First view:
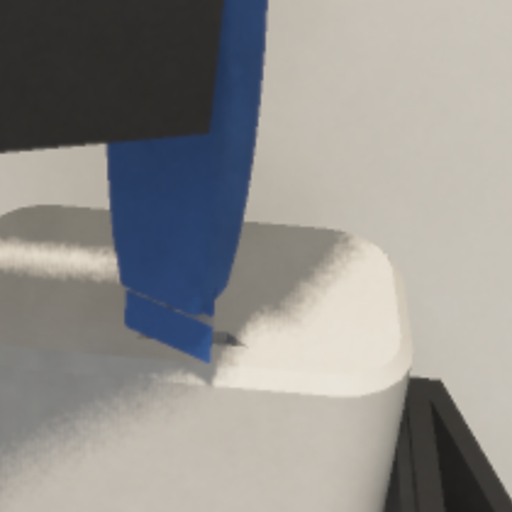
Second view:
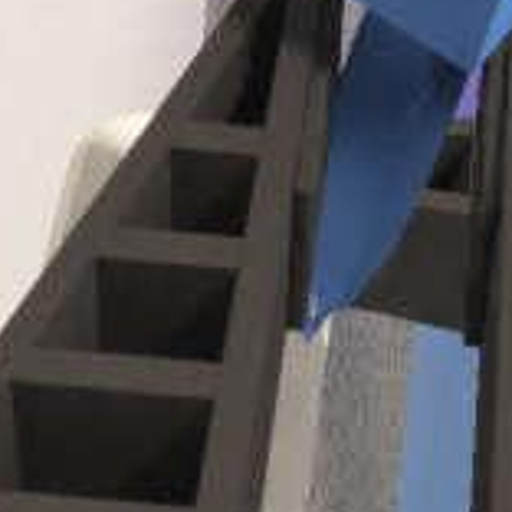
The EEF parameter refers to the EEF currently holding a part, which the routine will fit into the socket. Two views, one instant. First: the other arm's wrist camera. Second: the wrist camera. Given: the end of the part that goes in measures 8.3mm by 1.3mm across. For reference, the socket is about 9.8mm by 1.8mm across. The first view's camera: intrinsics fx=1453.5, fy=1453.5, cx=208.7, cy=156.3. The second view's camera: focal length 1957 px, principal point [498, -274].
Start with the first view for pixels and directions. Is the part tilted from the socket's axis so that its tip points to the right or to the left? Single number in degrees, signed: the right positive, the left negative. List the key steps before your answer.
Tip at [170, 341]
10 mm back along its center line: [175, 247]
If it were straight, that would be at [179, 240]
The difference has a component of 2.8 px to the left
At about 12.62 px/mm, that's 2.8 / 12.62 = 0.2 mm
Its rear end leans asin(0.2 / 10) = 1° that way, so its tip points to the right
Final answer: 1

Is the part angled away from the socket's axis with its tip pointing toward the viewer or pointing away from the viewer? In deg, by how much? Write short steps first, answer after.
If it were straight, the part would be seen about 52° from end-on
It's seen about 47° from end-on
Its rear end leans 52 - 47 = 5° toward the viewer, so its tip points away from the viewer
Final answer: 5 degrees away

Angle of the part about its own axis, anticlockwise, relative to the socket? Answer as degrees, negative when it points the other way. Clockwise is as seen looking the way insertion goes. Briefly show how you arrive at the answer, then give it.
Across its tip, its midline runs from [130, 323] to [212, 359]
Matched to the socket, that would run from [122, 337] to [218, 344]
So it's rolled about 28° clockwise
Final answer: -28

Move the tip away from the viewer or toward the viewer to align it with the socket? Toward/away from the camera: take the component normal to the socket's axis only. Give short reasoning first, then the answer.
The first view: tip at [170, 341], socket at [192, 335]
The second view: tip at [326, 308], socket at [275, 300]
Let g be the gap along the axis, d the offset away from the first view's camera, and s the offset to the right in the first view
s ≈ -1.8 mm
In the first view it looks -0.6 mm out along the axis: 0.79 g + 0.61 d + 0.01 s = -0.6
In the second view it looks 4.3 mm across the axis (right is positive): -1.0 d = 4.3
Solving: g = 2.6 mm, d = -4.3 mm
Final answer: away

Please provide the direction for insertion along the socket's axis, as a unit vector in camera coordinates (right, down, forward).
[-0.08, 0.86, 0.50]

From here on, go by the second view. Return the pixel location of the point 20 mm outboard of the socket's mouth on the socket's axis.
[298, 150]

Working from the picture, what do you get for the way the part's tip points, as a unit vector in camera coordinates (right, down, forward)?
[-0.25, 0.74, 0.63]

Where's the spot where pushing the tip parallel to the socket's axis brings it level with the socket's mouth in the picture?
[322, 325]

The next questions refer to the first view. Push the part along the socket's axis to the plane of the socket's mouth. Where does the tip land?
[168, 365]
